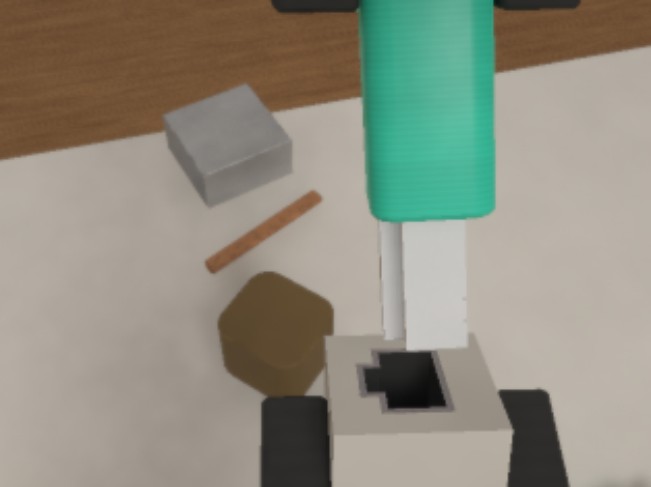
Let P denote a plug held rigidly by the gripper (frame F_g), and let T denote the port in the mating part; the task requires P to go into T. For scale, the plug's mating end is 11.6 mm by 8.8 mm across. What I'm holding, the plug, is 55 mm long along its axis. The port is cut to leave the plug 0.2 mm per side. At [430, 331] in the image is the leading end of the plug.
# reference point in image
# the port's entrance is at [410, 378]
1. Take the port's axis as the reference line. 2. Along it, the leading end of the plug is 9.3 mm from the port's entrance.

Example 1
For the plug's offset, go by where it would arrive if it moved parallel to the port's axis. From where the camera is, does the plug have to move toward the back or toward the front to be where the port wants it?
back
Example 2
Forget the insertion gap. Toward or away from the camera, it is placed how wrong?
Too much toward the camera
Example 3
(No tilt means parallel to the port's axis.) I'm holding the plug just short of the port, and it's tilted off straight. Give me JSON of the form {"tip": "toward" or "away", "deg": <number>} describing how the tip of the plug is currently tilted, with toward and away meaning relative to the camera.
{"tip": "toward", "deg": 10}
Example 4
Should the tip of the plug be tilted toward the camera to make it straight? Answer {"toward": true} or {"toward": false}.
{"toward": false}
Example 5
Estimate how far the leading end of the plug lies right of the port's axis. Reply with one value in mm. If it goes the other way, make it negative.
2.1
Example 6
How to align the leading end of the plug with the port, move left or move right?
left
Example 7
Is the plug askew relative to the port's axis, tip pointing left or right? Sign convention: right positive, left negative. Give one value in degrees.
5
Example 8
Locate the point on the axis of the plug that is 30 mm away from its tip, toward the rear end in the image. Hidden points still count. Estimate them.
[423, 68]
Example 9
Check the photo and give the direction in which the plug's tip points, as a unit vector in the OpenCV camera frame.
[0.05, 0.97, 0.22]
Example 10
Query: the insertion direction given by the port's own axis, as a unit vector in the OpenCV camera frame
[0.00, 0.92, 0.39]
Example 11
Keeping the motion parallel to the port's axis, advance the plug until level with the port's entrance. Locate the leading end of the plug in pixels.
[426, 398]
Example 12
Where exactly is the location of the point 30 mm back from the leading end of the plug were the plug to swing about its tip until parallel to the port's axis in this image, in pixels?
[445, 76]
